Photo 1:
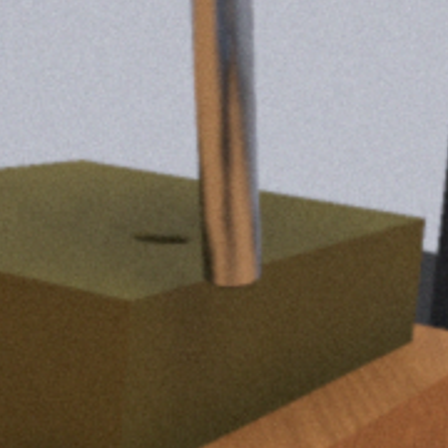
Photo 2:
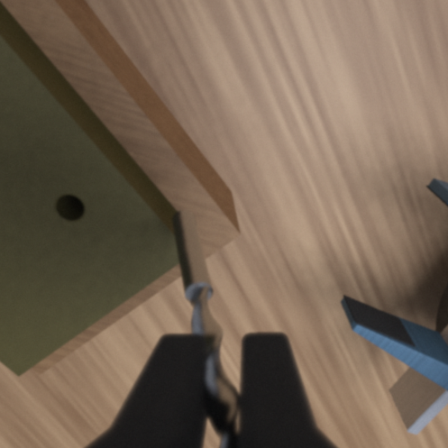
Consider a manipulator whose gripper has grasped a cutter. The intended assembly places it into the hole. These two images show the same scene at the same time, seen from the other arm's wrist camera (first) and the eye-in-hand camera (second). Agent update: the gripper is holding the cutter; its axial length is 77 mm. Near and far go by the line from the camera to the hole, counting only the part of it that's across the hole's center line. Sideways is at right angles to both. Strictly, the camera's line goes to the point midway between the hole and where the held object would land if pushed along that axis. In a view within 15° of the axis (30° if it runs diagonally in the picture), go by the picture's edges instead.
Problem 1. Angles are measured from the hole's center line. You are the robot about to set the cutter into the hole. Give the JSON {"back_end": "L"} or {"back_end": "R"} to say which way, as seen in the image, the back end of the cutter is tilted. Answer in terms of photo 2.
{"back_end": "R"}
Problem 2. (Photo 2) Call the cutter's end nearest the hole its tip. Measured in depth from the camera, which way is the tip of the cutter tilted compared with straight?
Toward the camera
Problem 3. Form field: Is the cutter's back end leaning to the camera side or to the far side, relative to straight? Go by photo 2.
The back end leans 6° to the far side.
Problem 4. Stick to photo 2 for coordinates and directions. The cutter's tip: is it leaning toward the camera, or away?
toward
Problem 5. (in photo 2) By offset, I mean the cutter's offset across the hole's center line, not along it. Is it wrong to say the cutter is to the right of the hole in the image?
No
